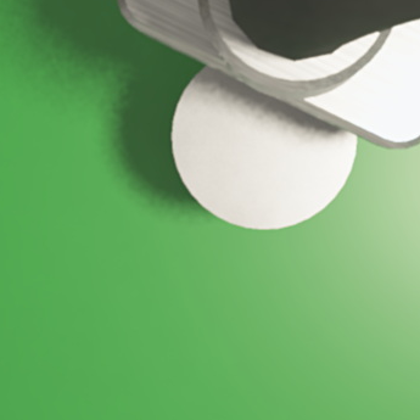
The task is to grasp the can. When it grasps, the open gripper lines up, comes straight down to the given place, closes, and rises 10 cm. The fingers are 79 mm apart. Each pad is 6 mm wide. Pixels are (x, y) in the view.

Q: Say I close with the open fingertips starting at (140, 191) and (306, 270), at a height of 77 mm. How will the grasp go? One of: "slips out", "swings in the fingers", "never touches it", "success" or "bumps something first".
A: never touches it
